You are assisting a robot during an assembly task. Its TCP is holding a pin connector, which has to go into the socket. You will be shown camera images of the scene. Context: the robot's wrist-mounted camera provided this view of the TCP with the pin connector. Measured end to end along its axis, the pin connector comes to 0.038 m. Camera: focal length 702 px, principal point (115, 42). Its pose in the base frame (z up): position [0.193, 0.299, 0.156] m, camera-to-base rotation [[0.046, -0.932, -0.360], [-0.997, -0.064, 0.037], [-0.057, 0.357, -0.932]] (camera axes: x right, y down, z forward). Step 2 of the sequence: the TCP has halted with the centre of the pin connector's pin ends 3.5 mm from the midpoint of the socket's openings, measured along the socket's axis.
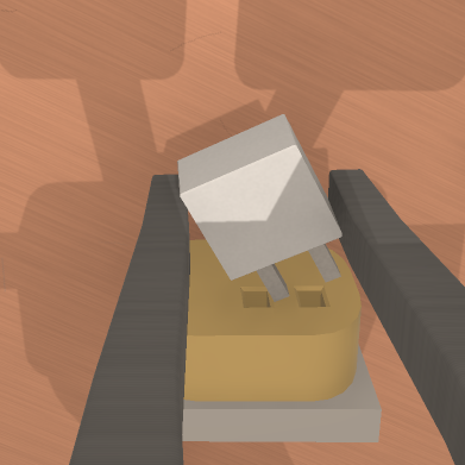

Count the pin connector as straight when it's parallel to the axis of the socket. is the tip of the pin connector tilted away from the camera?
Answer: yes
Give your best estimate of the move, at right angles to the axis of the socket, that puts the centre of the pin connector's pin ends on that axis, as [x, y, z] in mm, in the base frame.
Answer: [-0.5, 4.6, 0.0]
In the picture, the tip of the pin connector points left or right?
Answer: right
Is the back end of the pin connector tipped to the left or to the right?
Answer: left
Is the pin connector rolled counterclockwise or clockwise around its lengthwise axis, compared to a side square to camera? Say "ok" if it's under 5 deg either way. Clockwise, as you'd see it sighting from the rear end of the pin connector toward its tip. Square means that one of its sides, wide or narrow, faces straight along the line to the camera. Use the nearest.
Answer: clockwise
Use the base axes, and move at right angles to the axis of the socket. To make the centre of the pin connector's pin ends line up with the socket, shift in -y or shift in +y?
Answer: +y
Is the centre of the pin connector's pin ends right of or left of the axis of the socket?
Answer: right
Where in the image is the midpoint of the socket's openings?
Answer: (284, 296)
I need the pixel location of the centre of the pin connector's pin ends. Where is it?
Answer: (305, 283)
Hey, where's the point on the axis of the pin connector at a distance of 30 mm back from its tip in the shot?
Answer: (248, 181)
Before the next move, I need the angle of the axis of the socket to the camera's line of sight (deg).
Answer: 50 deg
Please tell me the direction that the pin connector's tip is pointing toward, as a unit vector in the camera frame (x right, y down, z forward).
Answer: [0.48, 0.82, 0.32]
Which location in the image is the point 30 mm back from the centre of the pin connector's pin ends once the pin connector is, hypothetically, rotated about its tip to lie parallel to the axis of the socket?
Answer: (310, 165)
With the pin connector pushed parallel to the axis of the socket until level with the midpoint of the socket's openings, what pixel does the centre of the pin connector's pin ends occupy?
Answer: (305, 296)
